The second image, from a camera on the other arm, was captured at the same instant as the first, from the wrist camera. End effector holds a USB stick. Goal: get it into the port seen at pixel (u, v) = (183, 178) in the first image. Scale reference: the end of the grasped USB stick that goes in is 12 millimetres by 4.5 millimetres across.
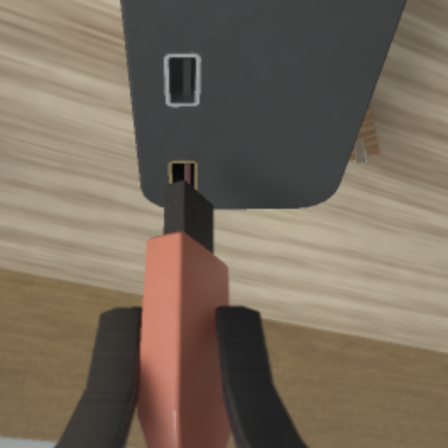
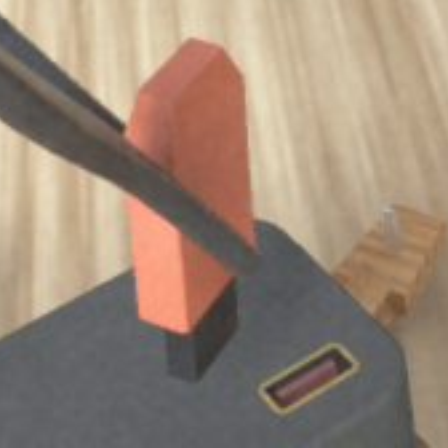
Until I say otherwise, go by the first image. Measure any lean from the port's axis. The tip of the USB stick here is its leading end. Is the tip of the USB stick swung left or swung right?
It's swung right.

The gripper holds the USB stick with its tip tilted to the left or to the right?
The tip is tilted to the right.

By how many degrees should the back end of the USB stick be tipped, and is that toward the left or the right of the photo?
2°, toward the right.

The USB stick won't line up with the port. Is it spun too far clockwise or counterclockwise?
It's spun 29° too far counterclockwise.

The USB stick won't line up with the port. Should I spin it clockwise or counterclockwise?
Spin it 29° clockwise.

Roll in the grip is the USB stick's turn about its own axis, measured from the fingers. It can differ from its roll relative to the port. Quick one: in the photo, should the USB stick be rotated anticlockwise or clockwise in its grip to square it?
It should be rotated clockwise in its grip.

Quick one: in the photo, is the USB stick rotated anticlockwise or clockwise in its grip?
It's rotated anticlockwise in its grip.

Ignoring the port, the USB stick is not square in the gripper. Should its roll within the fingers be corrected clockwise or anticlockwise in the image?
Clockwise

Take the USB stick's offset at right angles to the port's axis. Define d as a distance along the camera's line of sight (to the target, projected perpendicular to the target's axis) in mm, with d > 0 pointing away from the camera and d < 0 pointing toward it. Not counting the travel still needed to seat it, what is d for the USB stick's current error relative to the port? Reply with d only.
-14

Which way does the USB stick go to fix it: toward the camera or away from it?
Away from the camera, 14 mm.

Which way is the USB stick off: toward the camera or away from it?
Toward the camera, 14 mm.

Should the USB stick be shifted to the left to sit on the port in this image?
Yes

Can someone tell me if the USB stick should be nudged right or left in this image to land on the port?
It should be nudged left.

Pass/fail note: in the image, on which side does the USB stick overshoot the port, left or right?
Right

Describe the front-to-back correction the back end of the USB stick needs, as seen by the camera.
Leaning toward the camera

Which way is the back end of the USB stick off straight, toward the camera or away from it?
Away from the camera, by 5°.
